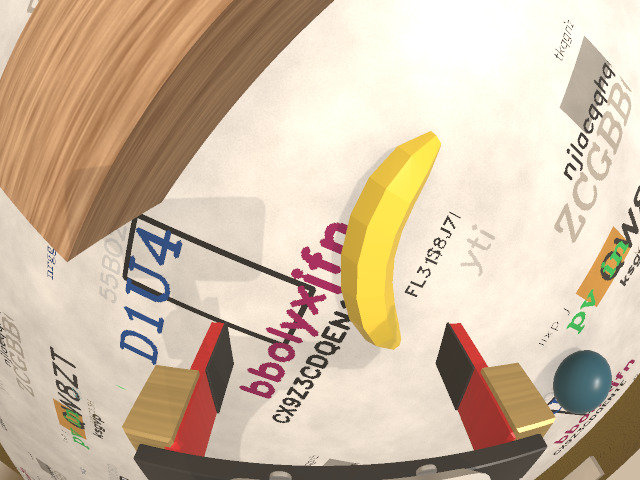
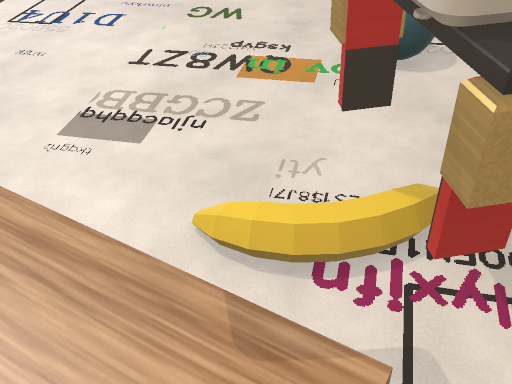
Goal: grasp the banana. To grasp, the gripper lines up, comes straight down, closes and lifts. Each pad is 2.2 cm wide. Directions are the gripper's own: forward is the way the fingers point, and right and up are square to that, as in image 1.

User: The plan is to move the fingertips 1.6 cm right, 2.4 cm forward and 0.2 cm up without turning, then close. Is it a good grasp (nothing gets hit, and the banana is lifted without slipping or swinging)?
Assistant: No
